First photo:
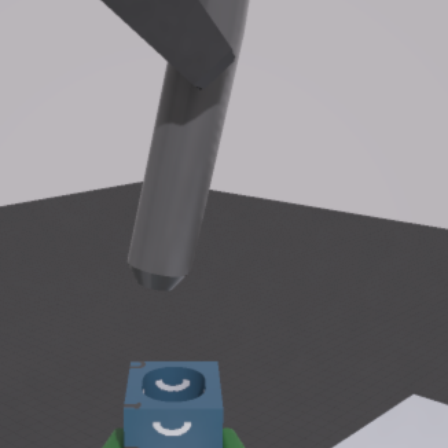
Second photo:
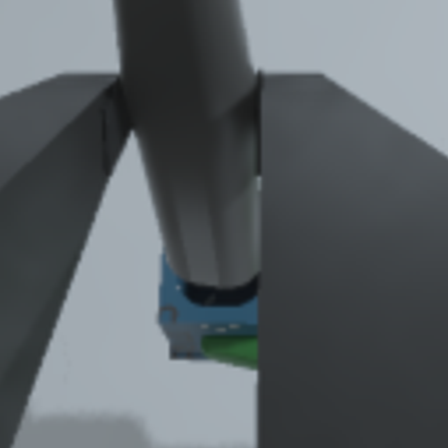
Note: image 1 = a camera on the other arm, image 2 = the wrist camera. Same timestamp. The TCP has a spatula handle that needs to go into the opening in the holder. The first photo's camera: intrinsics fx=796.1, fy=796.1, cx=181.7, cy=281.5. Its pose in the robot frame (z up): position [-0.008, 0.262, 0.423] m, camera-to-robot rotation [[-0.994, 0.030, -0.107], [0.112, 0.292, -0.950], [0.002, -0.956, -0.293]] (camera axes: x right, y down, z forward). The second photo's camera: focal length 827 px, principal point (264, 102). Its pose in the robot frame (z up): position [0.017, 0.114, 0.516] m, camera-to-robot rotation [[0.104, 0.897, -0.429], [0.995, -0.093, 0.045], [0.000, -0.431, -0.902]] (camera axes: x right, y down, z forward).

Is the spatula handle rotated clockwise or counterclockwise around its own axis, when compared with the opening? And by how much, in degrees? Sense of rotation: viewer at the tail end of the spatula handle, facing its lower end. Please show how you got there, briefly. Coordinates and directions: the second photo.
Across its lower end, its midline runs from (188, 257) to (244, 267)
Matched to the opening, that would run from (187, 262) to (245, 262)
So it's rolled about 11° clockwise
=> Clockwise, 11°

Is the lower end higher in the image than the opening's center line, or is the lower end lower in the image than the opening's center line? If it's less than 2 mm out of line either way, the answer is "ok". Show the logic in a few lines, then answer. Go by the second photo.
Lower end at (216, 262), opening at (220, 273)
Gap along the axis ≈ 22.2 mm
Pushed straight in, it lands at (222, 291)
Its miss has a component of 17.9 px down in the image
Scale that way ≈ 5.04 px/mm
Offset = 17.9 / 5.04 = 3.6 mm
=> Lower

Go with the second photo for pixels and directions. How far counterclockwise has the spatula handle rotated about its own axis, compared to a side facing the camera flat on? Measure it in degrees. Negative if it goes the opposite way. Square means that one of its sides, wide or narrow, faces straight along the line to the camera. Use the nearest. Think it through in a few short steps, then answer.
Across its lower end, its midline runs from (188, 257) to (244, 267)
Square to the camera, that would run from (187, 267) to (244, 257)
So it's rolled about 21° clockwise
=> -21

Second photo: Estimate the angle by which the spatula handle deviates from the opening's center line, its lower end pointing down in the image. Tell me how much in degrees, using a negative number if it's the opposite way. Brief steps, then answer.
Lower end at (216, 262)
50 mm back along its center line: (188, 80)
If it were straight, that would be at (193, 153)
The difference has a component of 77.1 px up in the image
At about 7.5 px/mm, that's 77.1 / 7.5 = 10.3 mm
Its tail end leans asin(10.3 / 50) = 12° that way, so its lower end points down in the image
=> +12

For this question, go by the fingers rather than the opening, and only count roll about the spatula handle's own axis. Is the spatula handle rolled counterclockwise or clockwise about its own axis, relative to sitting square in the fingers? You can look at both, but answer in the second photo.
Clockwise

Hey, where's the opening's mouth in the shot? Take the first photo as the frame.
(173, 383)

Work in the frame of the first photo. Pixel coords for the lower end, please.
(156, 282)

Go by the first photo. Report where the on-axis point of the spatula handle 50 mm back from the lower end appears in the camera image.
(210, 28)

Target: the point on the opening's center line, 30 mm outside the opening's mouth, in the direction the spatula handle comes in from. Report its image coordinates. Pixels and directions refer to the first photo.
(173, 244)

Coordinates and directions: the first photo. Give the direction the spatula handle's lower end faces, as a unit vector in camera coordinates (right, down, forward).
[-0.21, 0.94, 0.26]

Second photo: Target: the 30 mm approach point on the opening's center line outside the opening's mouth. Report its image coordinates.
(212, 229)

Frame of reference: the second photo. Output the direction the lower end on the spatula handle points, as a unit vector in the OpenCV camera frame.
[0.02, 0.61, 0.79]

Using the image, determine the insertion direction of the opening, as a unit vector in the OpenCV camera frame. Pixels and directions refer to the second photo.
[0.00, 0.43, 0.90]

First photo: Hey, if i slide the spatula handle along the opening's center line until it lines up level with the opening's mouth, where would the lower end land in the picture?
(156, 384)
